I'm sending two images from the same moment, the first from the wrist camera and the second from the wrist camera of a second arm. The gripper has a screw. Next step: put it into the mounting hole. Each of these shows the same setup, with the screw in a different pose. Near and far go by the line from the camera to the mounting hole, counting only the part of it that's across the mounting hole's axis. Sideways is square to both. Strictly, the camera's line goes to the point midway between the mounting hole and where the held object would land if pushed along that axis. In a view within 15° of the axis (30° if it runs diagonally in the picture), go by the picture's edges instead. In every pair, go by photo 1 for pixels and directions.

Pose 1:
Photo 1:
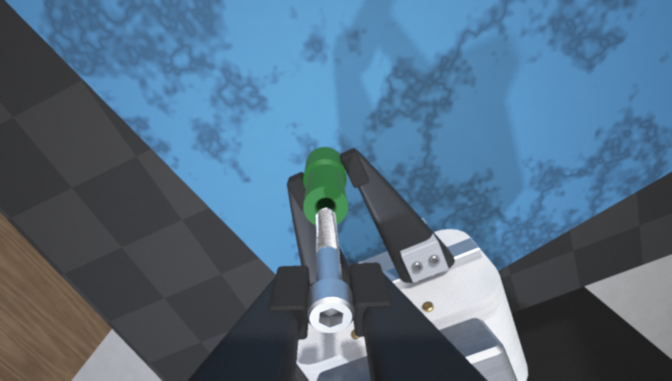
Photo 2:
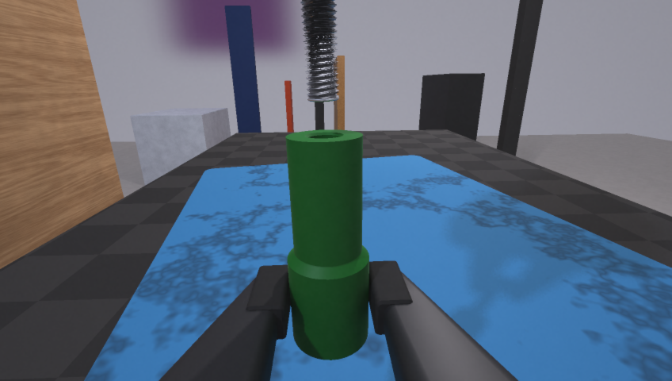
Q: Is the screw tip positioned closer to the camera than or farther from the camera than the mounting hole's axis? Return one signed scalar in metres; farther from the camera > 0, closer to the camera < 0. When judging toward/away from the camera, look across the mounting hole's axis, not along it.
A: 0.0000
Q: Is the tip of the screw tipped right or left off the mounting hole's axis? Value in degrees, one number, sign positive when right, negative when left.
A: -1
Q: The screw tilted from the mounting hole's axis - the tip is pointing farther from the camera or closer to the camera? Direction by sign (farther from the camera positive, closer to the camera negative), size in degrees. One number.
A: -4

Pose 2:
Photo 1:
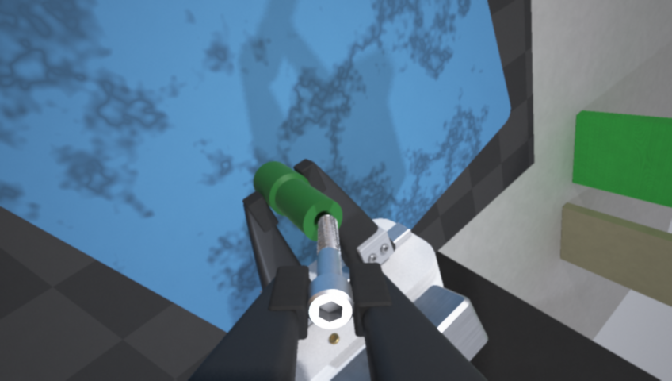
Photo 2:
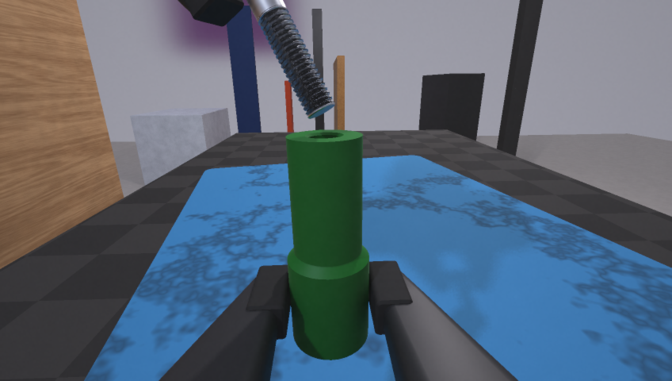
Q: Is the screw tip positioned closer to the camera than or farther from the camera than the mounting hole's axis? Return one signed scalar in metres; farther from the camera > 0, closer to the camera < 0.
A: -0.0015
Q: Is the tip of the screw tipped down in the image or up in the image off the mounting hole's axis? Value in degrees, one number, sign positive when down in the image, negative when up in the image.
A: -20
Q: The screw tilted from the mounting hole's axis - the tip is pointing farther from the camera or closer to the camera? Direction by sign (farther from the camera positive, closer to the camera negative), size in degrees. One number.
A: 22

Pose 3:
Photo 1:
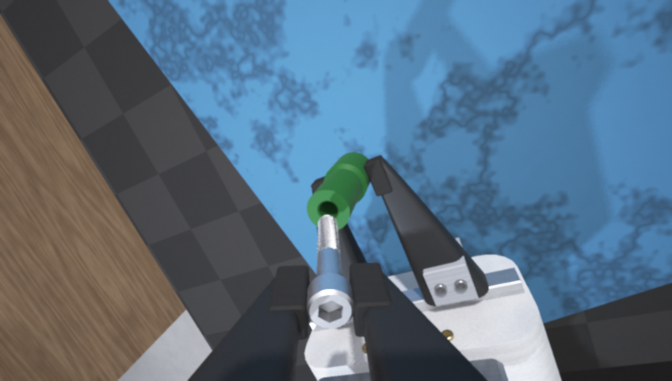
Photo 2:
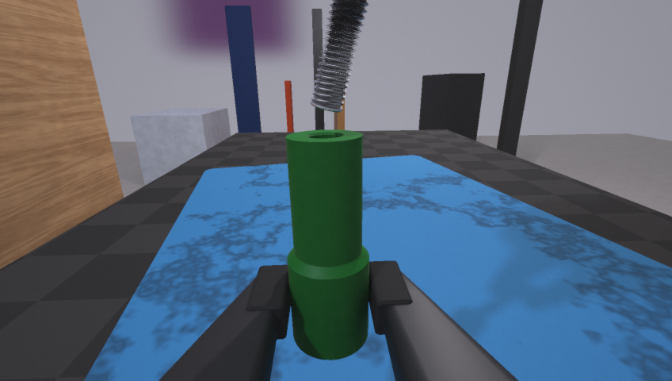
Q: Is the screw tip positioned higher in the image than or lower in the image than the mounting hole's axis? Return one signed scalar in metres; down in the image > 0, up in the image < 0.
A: 0.0017
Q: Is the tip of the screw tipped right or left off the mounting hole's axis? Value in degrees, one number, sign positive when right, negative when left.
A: -16

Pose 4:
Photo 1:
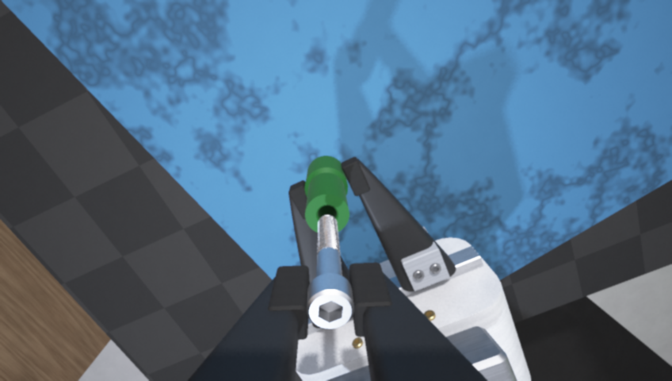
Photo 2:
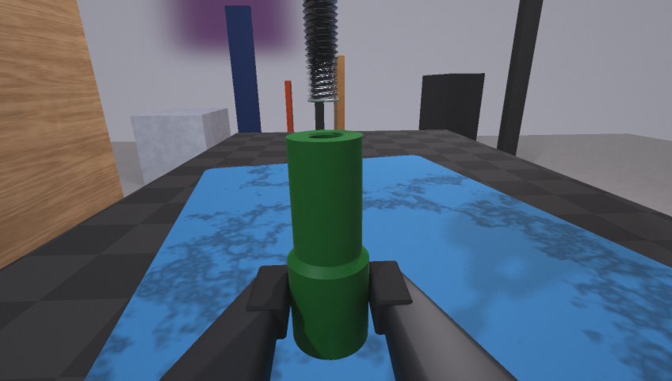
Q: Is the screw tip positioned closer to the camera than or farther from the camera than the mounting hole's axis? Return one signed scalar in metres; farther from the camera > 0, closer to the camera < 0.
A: 0.0000
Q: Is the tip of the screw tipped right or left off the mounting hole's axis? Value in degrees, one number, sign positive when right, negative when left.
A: 0
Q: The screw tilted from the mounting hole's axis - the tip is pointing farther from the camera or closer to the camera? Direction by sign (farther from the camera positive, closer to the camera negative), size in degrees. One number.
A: 0
